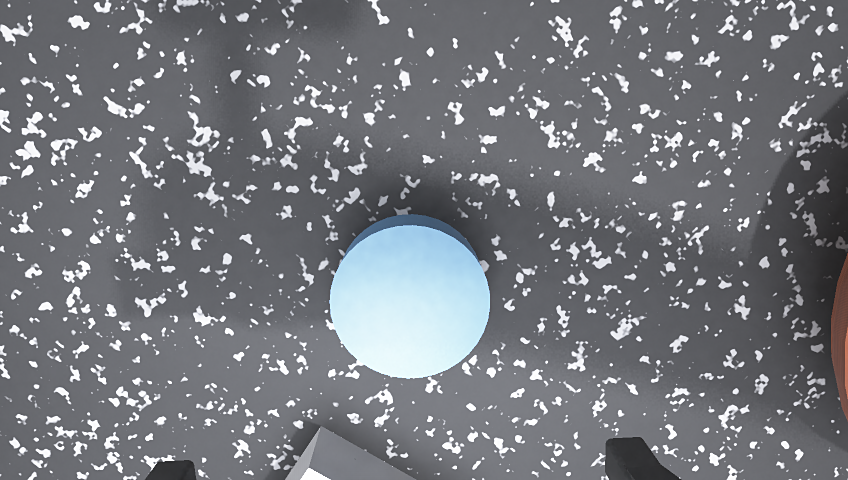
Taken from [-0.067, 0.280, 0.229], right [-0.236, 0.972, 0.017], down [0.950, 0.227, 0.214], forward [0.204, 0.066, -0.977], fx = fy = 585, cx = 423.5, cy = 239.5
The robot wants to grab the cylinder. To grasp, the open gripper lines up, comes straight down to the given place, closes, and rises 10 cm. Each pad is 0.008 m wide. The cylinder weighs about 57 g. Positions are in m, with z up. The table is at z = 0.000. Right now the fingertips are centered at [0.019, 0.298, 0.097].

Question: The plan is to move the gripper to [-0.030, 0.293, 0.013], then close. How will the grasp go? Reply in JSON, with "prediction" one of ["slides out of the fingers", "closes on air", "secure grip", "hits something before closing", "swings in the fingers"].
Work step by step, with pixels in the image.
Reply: Open fingertips: [287, 224] and [562, 211]
Their height above the table: 0.013 m
Way in: clear.
The fingers overlap it by 0.010 m from their tips.
They meet a corner or a slope.
That's too steep for friction to hold.
Answer: {"prediction": "slides out of the fingers"}
